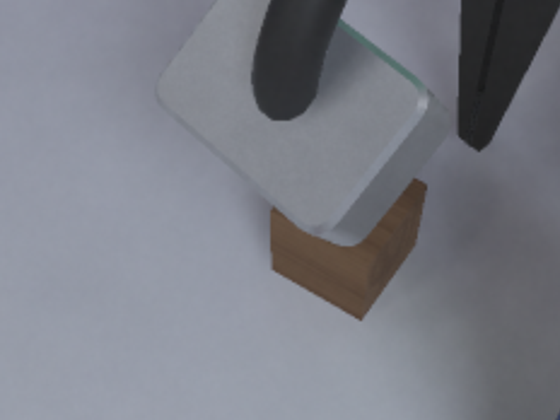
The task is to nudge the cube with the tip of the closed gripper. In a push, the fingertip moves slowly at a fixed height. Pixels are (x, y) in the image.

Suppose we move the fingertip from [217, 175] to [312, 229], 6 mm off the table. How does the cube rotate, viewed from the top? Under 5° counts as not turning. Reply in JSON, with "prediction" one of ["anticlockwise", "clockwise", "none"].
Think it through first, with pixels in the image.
In the image, it goes mostly right.
The center of mass is at [346, 228]. Projected to the push's height, it's at [345, 246].
The push's line passes through the center of mass.
Pushing right, through the center of mass, slides it with almost no turn.
Answer: {"prediction": "none"}
